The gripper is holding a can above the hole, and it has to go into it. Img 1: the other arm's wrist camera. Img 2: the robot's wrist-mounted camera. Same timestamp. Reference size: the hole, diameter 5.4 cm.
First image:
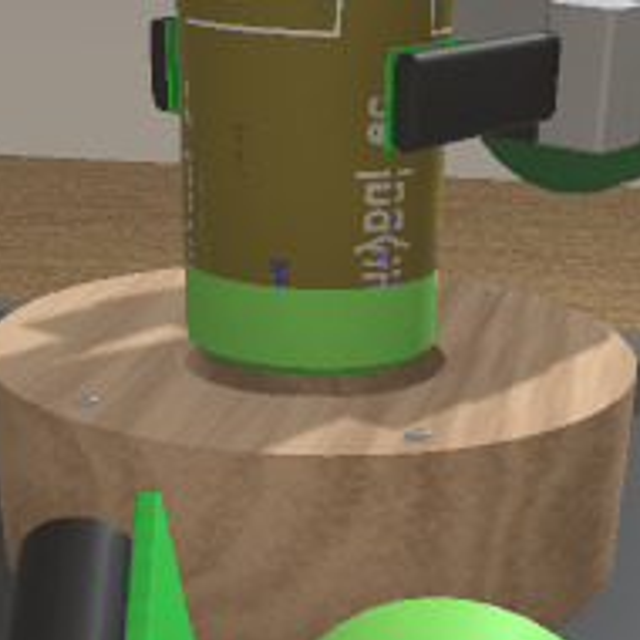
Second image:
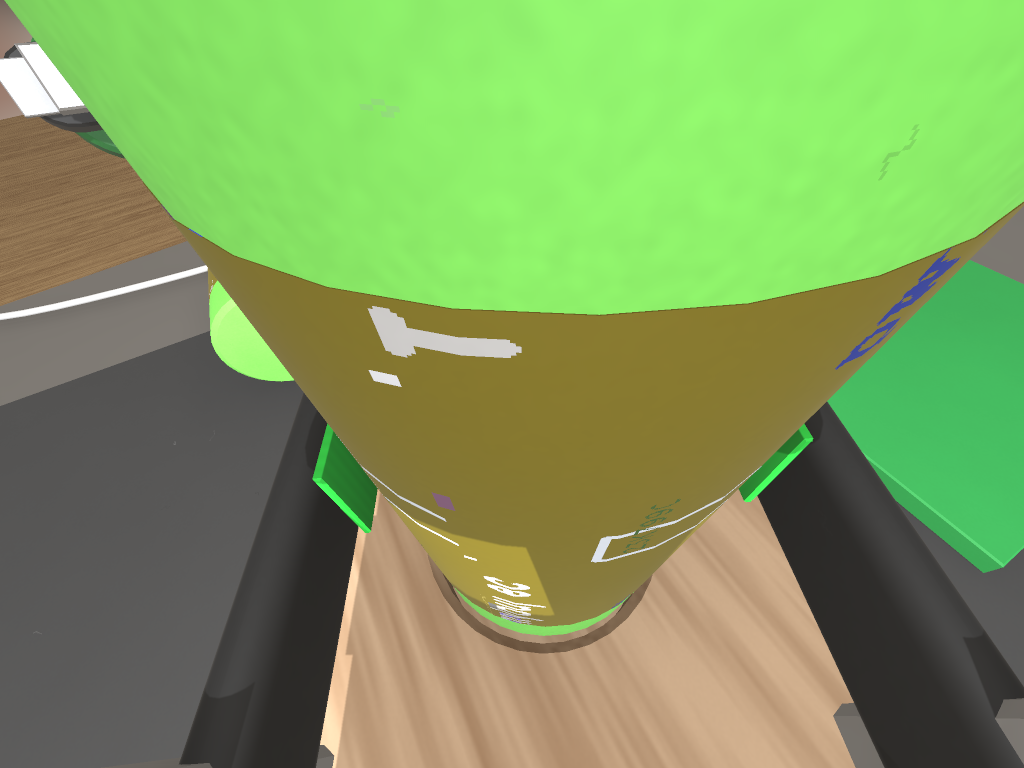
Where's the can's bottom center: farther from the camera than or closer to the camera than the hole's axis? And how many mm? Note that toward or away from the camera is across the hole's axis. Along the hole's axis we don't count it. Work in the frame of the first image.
Farther, 0.1 mm

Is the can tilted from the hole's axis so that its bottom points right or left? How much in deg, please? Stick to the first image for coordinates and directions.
0°

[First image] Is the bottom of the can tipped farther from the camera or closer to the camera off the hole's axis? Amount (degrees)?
Closer, 1°

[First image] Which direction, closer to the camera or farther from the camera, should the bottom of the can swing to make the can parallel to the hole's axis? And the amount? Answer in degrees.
Farther, 1°
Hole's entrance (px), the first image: (311, 354)
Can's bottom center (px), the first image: (310, 342)
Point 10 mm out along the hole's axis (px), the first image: (311, 307)
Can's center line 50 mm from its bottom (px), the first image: (314, 84)
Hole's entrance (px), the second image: (539, 516)
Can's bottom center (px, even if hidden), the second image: (540, 513)
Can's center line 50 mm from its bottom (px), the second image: (545, 396)
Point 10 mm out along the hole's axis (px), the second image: (539, 501)
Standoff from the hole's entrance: 2.6 mm
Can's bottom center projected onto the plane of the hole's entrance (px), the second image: (540, 516)
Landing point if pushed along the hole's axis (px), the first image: (310, 354)
